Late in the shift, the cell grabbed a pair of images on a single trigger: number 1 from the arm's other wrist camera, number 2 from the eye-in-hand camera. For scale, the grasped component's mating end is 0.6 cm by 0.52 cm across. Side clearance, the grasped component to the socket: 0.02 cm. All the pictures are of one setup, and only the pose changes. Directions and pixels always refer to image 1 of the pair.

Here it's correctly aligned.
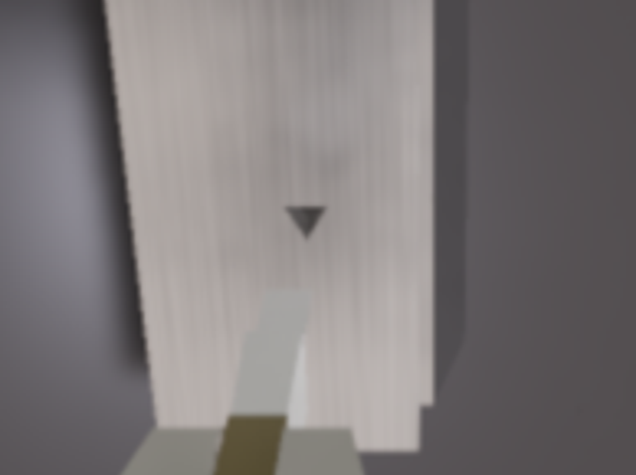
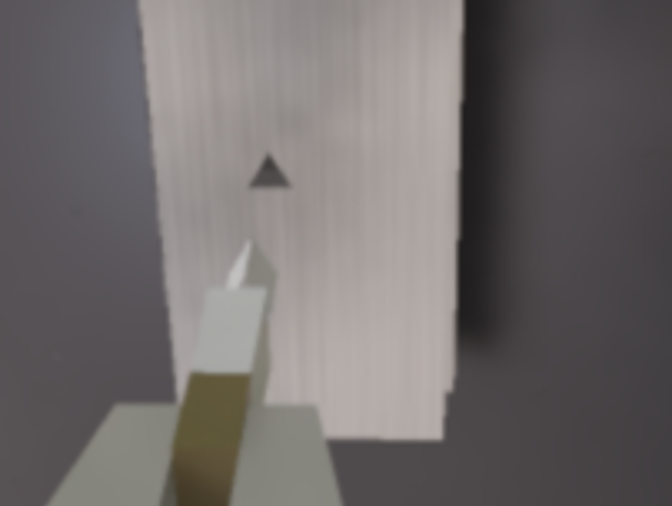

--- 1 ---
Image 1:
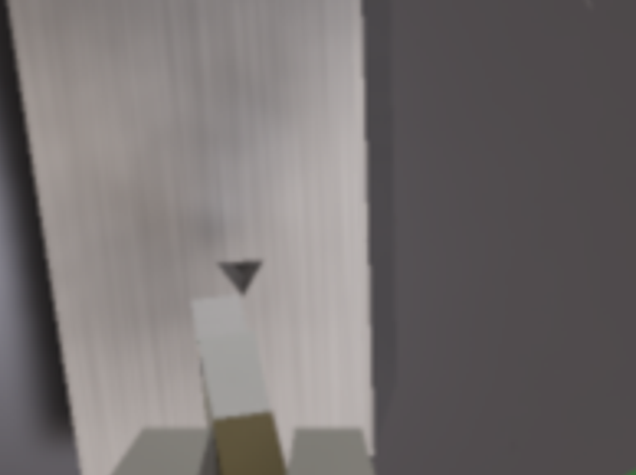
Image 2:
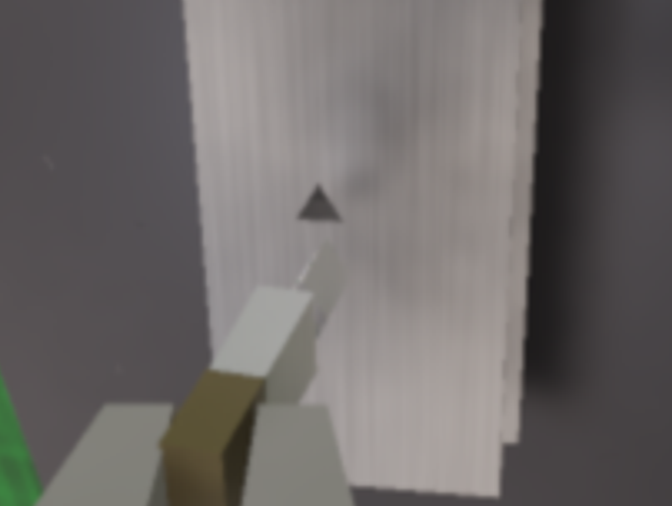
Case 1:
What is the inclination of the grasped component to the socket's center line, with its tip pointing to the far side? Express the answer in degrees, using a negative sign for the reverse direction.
1
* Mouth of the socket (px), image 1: [241, 273]
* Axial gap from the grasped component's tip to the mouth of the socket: 11 mm

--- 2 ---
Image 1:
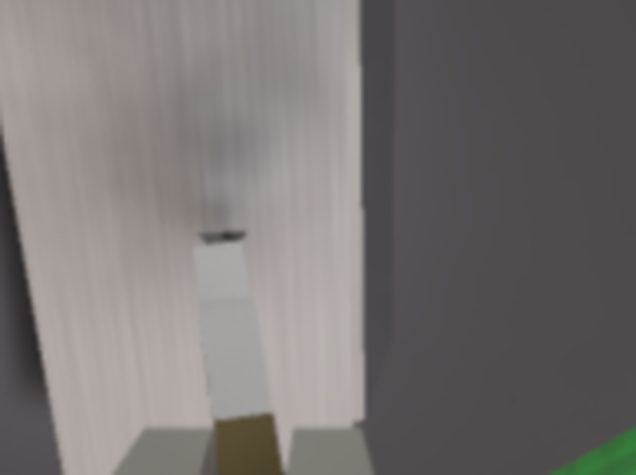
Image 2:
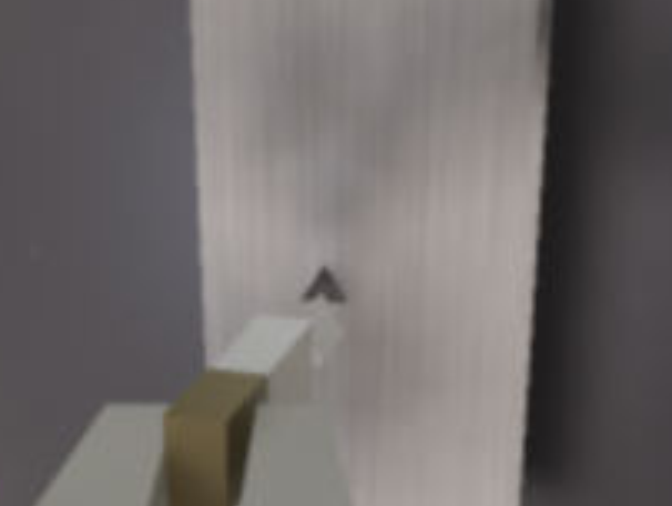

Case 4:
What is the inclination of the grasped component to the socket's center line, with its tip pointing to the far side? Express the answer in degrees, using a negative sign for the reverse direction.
-7
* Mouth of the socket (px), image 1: [223, 244]
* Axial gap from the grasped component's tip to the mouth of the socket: 5 mm

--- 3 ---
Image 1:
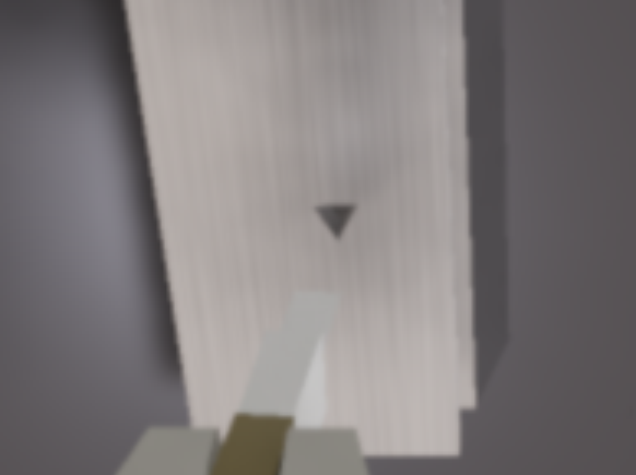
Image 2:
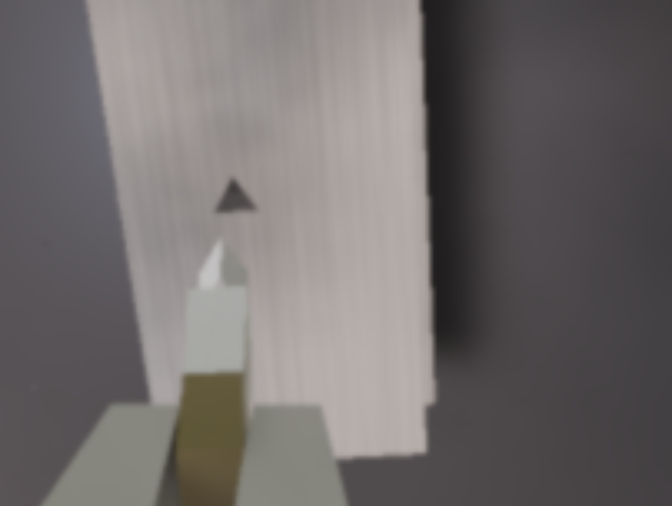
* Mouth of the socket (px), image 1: [335, 217]
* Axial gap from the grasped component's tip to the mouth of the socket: 21 mm

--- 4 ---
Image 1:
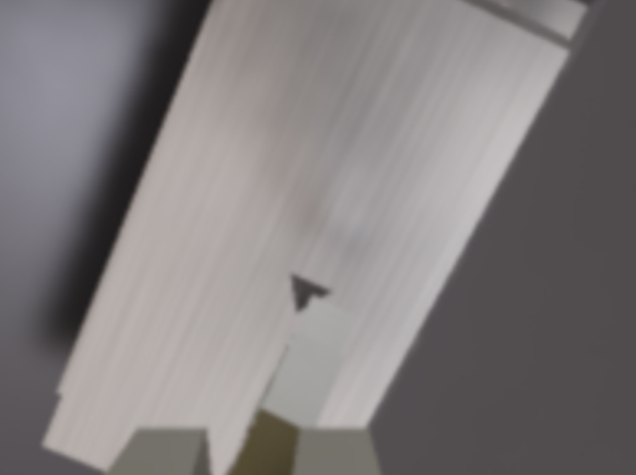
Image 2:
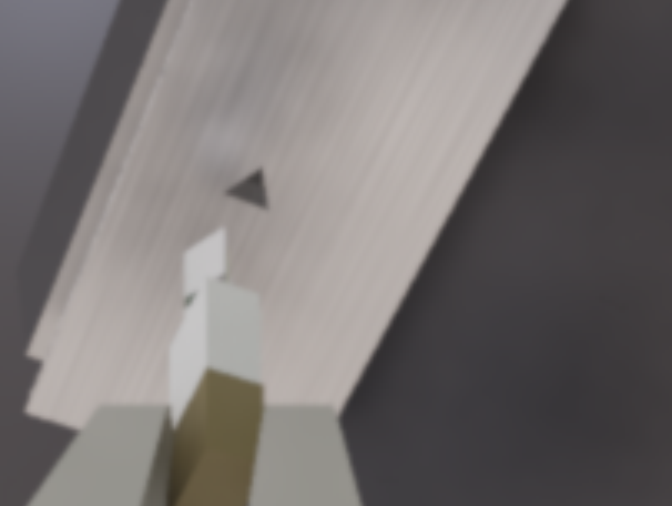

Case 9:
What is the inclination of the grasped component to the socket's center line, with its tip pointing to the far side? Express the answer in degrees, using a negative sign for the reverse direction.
1
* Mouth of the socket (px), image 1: [306, 292]
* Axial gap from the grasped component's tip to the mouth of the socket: 11 mm

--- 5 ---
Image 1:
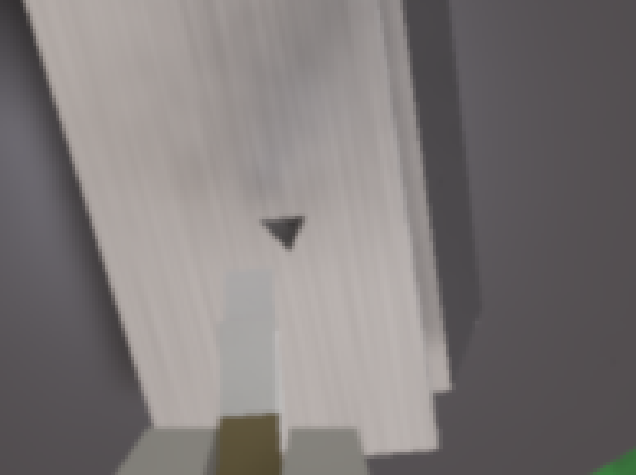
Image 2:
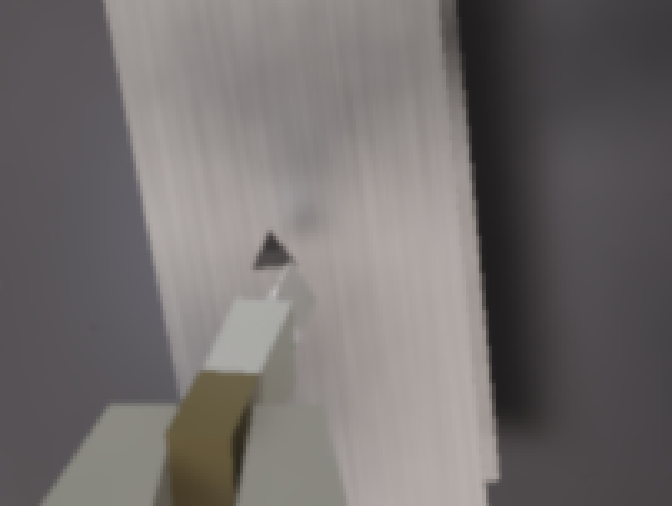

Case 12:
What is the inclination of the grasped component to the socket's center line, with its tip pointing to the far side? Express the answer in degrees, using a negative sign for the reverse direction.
2
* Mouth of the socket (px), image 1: [284, 230]
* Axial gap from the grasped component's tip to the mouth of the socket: 11 mm
